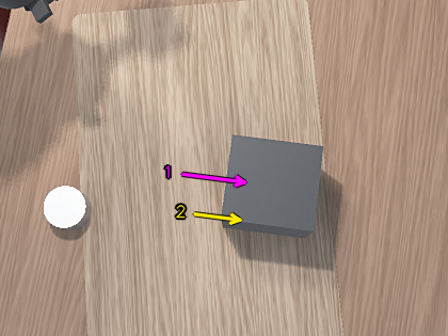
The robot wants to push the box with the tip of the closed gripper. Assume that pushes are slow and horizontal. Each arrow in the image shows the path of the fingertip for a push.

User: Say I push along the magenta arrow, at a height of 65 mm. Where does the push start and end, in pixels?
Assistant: From (182, 174) to (244, 182)

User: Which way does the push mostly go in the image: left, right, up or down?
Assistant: right

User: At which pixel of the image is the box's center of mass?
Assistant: (270, 189)

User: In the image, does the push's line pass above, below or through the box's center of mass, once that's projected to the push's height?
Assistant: Through it

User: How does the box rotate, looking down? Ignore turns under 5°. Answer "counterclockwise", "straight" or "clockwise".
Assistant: straight
